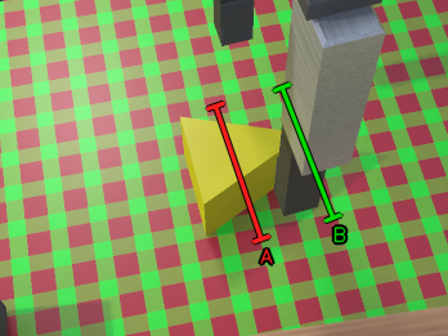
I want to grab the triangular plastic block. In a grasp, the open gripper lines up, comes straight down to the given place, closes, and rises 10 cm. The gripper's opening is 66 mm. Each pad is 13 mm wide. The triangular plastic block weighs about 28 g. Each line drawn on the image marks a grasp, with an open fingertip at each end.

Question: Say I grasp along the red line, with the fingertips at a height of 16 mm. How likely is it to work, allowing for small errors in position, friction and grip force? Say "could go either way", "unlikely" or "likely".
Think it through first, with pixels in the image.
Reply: Open fingertips: [215, 106] and [261, 239]
Way in: clear.
The fingers overlap it by 16 mm from their tips.
Width at the pads: 30 mm
Once gripped, the pads press on it about 25° from head-on.
Weight: about 28 g
Center of mass: [230, 169], 3 mm horizontally from the middle of where it's gripped
The pads can hold that.
Answer: likely
